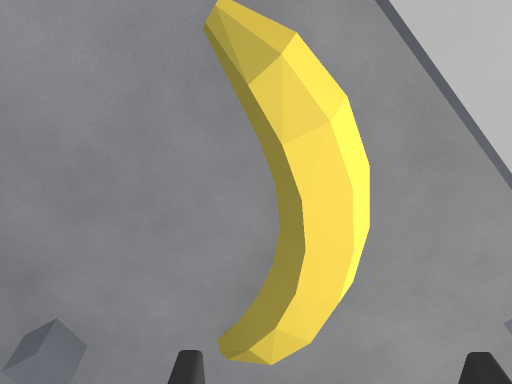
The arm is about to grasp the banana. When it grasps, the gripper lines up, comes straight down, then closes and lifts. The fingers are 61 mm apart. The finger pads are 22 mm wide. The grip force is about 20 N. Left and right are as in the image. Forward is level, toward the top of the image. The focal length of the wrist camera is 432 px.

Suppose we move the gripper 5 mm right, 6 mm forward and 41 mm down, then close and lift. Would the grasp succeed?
No.

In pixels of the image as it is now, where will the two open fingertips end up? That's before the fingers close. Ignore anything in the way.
(234, 261) and (425, 262)

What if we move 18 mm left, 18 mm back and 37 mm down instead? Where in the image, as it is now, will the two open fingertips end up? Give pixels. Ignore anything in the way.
(166, 326) and (347, 327)

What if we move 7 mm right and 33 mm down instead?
(241, 291) and (438, 292)

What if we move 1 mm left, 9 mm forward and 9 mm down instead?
(202, 327) and (446, 328)
